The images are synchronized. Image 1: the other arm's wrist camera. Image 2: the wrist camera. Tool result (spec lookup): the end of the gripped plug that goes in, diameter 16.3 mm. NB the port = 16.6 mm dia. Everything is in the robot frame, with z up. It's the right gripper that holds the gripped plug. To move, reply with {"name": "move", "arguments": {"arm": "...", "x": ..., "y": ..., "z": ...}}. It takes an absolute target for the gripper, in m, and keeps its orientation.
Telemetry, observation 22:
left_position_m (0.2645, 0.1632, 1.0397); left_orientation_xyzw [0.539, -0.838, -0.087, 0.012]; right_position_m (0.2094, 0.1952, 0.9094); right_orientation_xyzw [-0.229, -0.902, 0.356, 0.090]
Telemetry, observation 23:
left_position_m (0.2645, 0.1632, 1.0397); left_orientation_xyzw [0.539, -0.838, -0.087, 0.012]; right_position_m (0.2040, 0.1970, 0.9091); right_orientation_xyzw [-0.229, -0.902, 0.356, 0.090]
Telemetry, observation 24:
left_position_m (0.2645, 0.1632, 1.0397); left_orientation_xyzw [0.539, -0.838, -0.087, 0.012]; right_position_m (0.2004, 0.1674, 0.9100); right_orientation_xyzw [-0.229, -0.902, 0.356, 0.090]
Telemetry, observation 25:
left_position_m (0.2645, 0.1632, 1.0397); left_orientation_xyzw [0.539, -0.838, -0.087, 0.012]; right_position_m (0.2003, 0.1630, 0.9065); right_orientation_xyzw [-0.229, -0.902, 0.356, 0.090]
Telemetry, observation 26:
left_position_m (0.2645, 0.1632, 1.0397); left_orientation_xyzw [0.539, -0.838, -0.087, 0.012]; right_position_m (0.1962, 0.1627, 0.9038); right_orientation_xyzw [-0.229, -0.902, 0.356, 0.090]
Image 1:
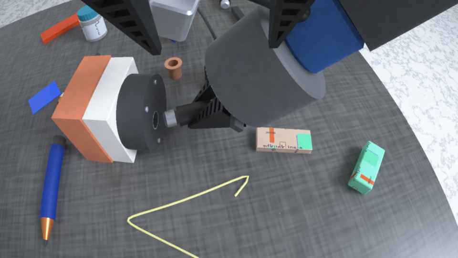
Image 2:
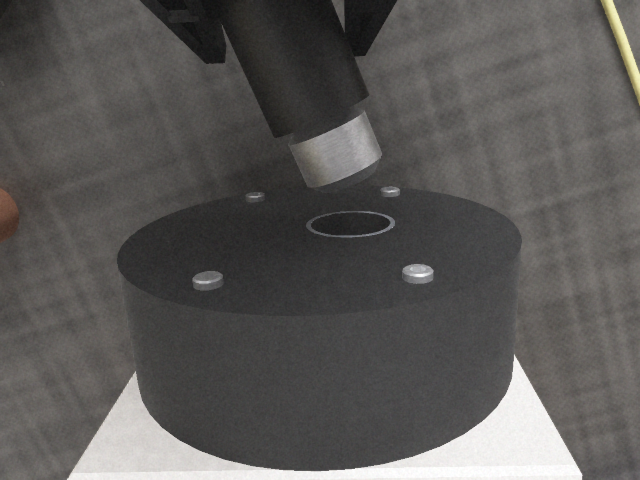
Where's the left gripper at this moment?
(0.2645, 0.1632, 1.0397)
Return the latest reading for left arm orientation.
[0.539, -0.838, -0.087, 0.012]
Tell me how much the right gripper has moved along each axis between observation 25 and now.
(-0.0041, -0.0003, -0.0027)
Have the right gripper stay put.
{"name": "move", "arguments": {"arm": "right", "x": 0.1962, "y": 0.1627, "z": 0.9038}}
